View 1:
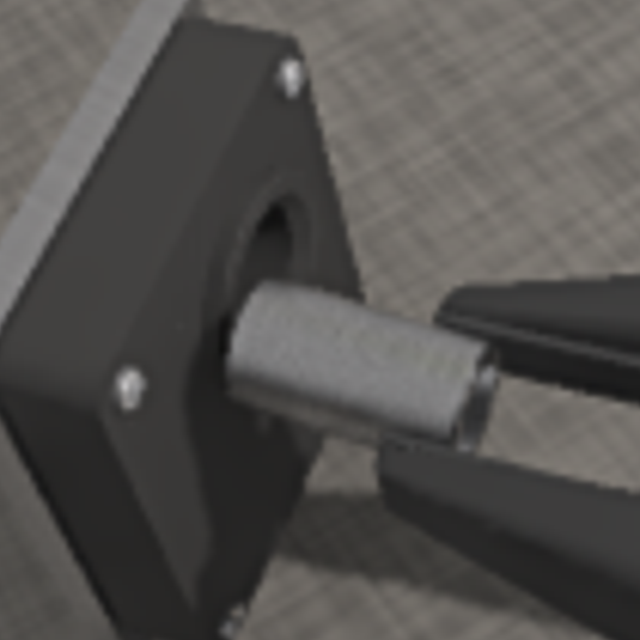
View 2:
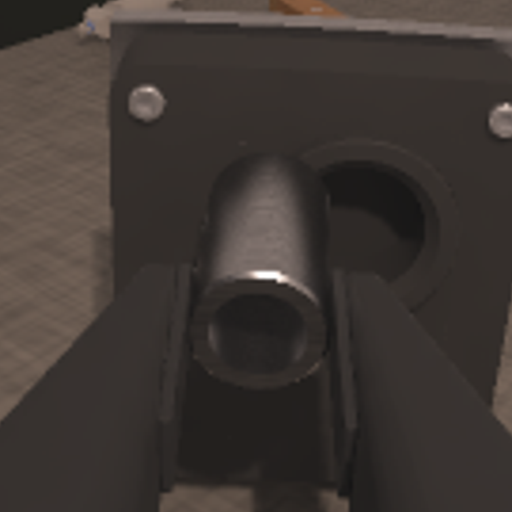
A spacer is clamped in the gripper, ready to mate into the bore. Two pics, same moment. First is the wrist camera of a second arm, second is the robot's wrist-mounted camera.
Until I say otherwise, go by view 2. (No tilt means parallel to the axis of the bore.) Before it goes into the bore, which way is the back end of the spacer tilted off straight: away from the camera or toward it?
The back end is tilted 3° away from the camera.

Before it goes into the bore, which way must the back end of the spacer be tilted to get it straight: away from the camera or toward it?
The back end must be tilted 3° toward the camera.

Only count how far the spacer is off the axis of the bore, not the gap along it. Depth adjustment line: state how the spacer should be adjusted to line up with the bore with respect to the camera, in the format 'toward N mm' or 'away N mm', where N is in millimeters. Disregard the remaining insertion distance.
away 8.2 mm

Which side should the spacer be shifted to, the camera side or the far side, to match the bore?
The far side, 8.2 mm.

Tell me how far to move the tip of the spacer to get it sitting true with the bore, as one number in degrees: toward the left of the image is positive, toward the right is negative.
2°

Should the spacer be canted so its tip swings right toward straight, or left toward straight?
Left
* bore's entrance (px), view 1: (272, 283)
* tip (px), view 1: (257, 340)
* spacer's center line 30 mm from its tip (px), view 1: (476, 409)
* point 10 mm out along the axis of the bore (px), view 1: (341, 299)
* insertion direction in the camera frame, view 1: [-0.94, -0.17, 0.30]
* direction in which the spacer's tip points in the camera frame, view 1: [-0.93, -0.23, 0.28]
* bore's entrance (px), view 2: (356, 237)
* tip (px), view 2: (269, 206)
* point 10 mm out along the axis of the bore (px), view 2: (361, 271)
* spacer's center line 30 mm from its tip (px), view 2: (258, 333)
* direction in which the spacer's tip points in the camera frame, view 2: [0.01, -0.58, 0.82]
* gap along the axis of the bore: 4.7 mm
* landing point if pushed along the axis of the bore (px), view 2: (269, 192)
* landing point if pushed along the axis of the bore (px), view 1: (224, 332)
